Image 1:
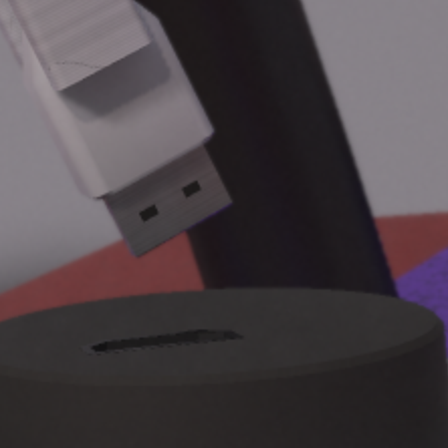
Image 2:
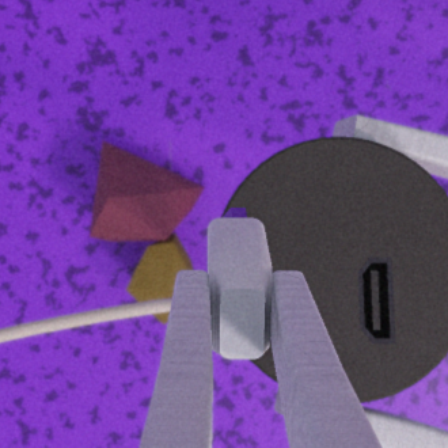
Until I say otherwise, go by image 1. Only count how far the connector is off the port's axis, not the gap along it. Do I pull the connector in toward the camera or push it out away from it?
Pull it in toward the camera, 30.1 mm.

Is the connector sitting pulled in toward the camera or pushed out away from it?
Pushed out away from the camera, 30.1 mm.

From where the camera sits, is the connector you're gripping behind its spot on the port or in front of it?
Behind

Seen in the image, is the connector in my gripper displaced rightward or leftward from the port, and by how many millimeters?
Rightward, 3.2 mm

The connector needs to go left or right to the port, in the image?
Left

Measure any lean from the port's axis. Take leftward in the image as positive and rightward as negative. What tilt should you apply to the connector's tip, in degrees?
23°

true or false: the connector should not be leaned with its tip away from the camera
true
